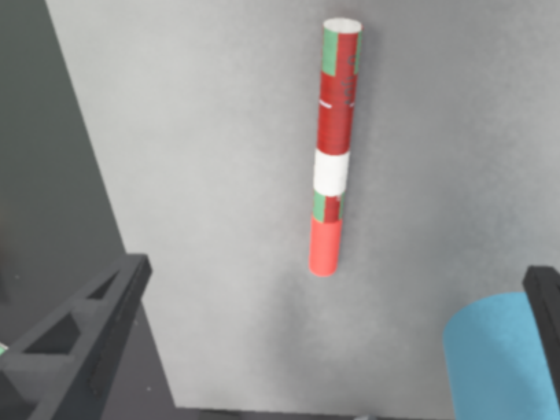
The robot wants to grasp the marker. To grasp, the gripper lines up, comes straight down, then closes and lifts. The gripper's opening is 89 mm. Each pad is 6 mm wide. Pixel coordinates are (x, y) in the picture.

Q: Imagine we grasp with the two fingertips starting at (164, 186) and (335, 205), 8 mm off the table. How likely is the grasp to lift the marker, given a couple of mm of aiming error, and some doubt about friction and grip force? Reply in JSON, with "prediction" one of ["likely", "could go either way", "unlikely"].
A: {"prediction": "unlikely"}
